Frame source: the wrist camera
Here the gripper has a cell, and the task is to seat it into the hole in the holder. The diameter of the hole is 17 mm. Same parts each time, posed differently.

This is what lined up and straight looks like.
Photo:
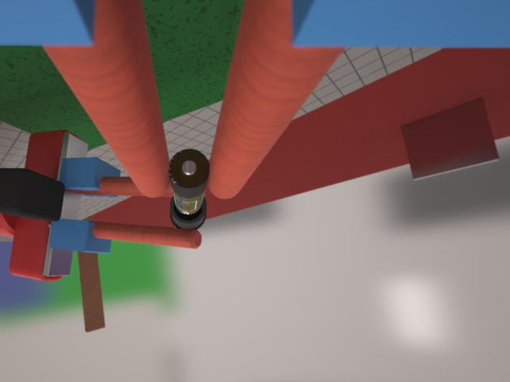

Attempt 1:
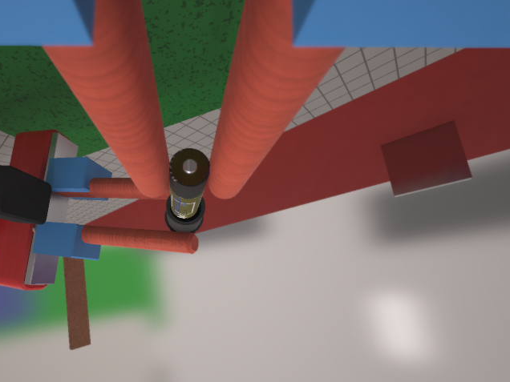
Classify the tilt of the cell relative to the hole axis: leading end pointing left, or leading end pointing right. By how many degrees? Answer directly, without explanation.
0.3 deg left
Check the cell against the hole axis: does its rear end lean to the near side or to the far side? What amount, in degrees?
0.1 deg to the far side
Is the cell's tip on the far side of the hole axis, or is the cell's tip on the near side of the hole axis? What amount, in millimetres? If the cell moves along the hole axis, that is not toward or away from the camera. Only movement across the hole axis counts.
0 mm
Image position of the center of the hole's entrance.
[185, 206]

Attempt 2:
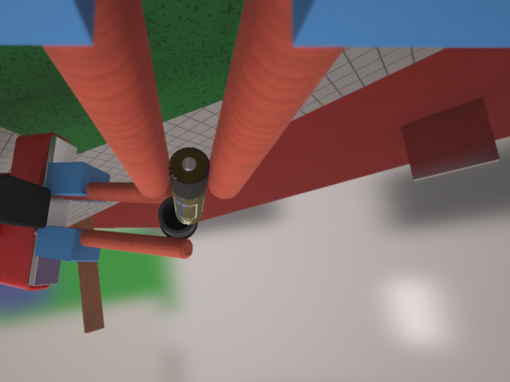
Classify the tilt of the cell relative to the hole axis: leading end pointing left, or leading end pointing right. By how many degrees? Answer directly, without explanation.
0.3 deg right
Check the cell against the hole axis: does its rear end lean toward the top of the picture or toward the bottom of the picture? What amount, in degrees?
7.9 deg up
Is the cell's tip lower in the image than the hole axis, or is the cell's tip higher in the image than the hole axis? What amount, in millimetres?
1 mm higher
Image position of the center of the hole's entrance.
[177, 214]
